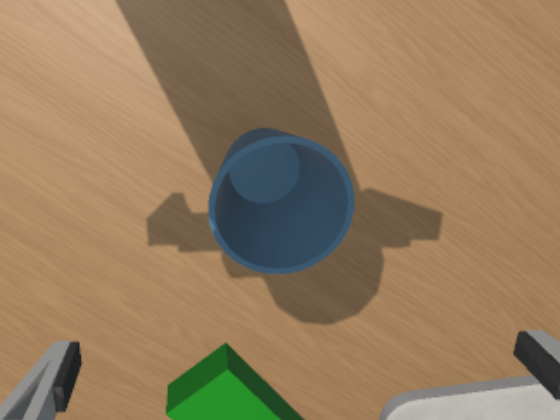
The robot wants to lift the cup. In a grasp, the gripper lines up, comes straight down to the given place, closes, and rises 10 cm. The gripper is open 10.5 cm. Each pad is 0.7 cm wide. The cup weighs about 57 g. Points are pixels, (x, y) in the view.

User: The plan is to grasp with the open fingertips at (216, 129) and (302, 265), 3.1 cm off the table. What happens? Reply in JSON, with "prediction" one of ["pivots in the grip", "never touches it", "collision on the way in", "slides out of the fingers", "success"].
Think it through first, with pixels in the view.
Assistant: Way in: clear.
The fingers overlap it by 4.7 cm from their tips.
Width at the pads: 7.0 cm
Once gripped, the pads press on it about 10° from head-on.
Weight: about 57 g
Center of mass: (270, 184), 1.1 cm horizontally from the middle of where it's gripped
The pads can hold that.
Answer: {"prediction": "success"}
